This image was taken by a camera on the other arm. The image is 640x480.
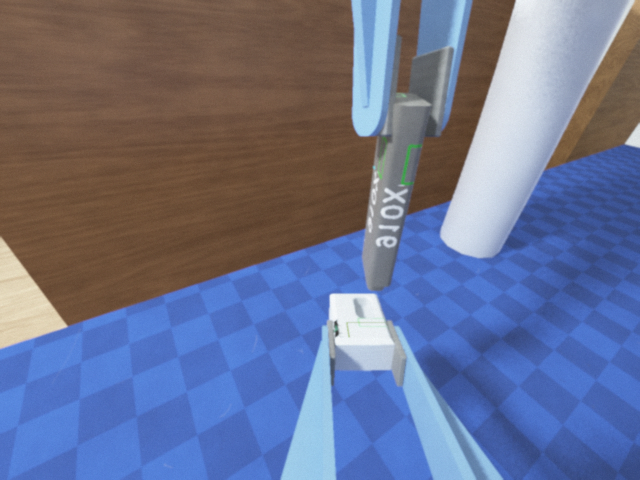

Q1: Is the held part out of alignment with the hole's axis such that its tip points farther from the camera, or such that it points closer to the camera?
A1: farther
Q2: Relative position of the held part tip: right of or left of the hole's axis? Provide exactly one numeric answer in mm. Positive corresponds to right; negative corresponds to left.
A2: +3.1
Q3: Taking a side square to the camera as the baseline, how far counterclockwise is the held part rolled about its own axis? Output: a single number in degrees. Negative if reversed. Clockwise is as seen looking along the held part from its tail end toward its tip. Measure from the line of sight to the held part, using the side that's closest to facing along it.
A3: +15
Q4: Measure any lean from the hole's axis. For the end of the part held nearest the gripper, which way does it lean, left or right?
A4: right
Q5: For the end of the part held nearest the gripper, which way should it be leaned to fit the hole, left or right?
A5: left
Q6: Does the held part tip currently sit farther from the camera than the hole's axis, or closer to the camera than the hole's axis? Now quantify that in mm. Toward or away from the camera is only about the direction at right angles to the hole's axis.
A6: 1.2 mm farther
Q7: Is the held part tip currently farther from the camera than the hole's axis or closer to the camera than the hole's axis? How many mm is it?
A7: 1.2 mm farther
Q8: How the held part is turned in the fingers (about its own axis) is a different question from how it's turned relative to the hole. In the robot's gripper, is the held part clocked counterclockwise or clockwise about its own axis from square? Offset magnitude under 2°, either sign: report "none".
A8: clockwise
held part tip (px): [373, 279]
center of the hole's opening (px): [364, 306]
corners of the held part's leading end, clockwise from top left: [364, 269], [379, 269], [384, 291], [367, 290]
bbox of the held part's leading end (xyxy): [364, 269, 384, 291]
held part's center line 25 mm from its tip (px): [381, 235]
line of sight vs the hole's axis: 54°
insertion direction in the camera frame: [-0.02, 0.92, 0.40]
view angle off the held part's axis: 47°
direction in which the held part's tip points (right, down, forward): [-0.01, 0.81, 0.59]
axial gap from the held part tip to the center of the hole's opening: 14.9 mm
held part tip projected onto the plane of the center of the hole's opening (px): [370, 306]
